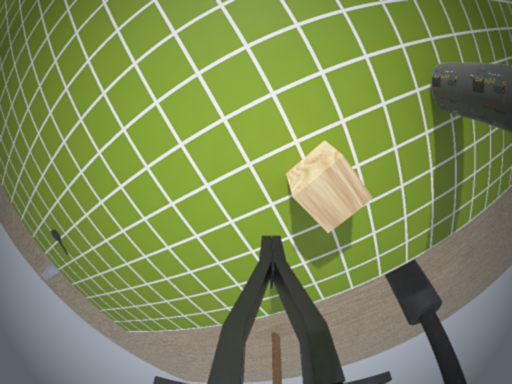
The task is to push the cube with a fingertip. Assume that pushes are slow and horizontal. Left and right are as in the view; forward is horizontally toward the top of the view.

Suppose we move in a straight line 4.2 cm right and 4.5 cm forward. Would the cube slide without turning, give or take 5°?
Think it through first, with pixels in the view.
The push goes from [270, 245] to [327, 198].
In the view, it goes mostly right.
The center of mass is at [327, 184]. Projected to the push's height, it's at [333, 193].
The push's line passes through the center of mass.
Pushing right, through the center of mass, slides it with almost no turn.
Answer: Yes
